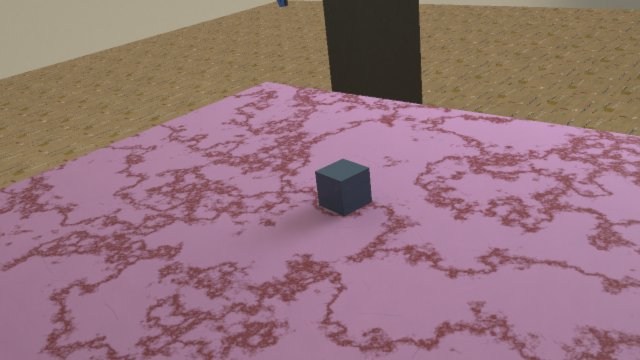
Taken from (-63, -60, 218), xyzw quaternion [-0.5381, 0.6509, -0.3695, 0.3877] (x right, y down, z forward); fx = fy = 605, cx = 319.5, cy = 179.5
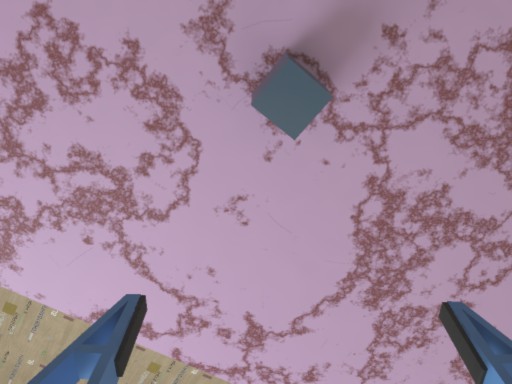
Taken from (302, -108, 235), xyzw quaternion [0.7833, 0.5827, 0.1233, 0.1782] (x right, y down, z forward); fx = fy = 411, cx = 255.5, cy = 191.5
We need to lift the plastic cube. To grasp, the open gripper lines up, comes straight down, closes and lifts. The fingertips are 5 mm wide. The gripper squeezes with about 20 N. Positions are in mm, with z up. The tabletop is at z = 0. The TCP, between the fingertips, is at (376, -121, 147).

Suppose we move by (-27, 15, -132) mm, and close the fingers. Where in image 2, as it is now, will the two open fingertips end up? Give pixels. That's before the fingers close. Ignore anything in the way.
(215, 90) and (364, 93)

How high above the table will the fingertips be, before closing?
15 mm

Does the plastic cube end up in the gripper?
Yes
